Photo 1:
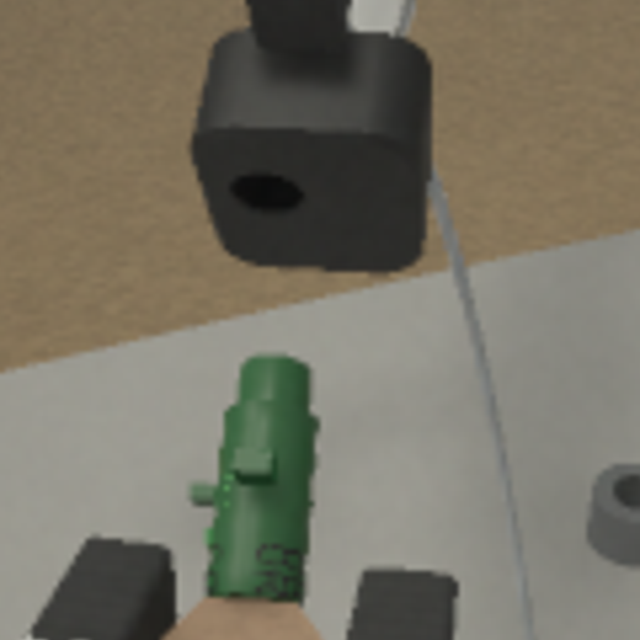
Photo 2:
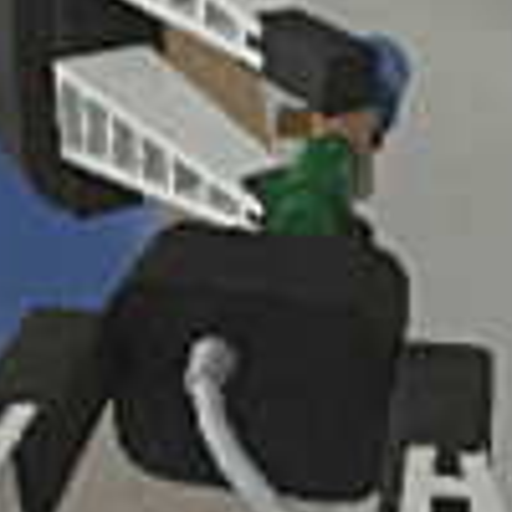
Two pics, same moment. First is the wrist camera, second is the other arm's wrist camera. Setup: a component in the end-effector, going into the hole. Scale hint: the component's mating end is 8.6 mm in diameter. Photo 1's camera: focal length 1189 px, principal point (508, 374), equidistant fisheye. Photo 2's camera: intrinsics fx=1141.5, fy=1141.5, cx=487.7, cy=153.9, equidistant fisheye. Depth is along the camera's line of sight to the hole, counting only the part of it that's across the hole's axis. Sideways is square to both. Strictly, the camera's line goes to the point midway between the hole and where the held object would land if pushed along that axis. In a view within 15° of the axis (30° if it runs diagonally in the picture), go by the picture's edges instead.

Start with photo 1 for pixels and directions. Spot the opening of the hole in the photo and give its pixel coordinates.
(267, 195)

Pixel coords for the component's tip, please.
(277, 369)

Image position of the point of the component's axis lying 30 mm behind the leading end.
(252, 622)

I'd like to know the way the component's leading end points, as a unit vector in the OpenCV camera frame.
[0.02, -0.91, 0.42]

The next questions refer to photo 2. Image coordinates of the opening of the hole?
(249, 287)

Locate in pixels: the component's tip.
(300, 236)

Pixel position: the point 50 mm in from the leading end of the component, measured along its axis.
(351, 118)

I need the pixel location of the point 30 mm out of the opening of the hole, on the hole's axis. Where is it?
(300, 187)

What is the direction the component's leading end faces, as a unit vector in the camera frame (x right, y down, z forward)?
[-0.03, 0.36, -0.93]

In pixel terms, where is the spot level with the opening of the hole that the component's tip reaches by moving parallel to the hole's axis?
(263, 317)

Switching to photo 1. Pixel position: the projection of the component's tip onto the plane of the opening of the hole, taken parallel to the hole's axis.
(300, 204)

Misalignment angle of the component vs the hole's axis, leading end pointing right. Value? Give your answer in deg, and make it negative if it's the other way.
-1

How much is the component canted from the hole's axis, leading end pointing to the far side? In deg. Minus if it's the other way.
2

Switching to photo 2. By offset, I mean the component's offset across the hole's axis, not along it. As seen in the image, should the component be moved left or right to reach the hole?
Left

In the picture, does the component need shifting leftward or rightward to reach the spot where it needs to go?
It needs shifting leftward.
